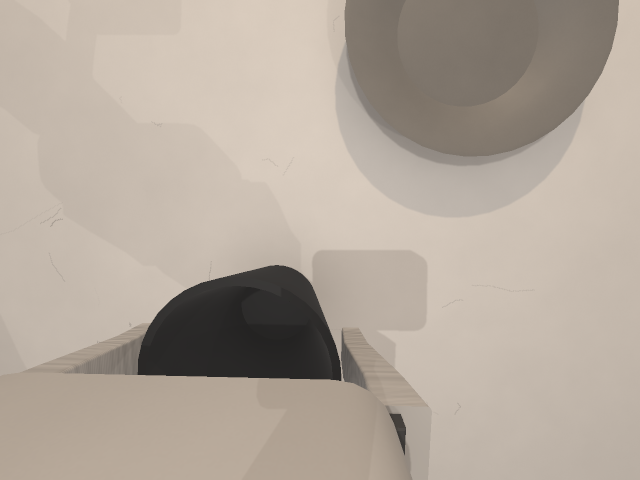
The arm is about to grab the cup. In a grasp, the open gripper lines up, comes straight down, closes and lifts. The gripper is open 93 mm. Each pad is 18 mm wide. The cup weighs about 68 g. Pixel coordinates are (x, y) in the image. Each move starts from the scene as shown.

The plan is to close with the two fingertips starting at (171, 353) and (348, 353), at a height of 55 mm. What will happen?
It's held firmly, and lifts cleanly.

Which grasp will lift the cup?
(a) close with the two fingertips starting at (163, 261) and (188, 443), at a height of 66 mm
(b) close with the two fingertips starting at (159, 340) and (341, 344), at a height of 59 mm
(b)

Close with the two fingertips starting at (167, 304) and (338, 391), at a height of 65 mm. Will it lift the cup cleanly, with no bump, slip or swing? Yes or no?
Yes

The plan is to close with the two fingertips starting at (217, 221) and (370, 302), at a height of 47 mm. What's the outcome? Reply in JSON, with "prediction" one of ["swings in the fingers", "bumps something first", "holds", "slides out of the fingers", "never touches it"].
{"prediction": "slides out of the fingers"}

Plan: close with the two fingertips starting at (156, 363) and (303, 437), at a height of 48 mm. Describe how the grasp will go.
It slips out as the fingers close.

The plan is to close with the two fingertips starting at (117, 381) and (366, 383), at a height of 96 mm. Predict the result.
The fingers miss it, and close on air.

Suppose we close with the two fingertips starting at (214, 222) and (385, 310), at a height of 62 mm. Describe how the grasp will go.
It slips out as the fingers close.
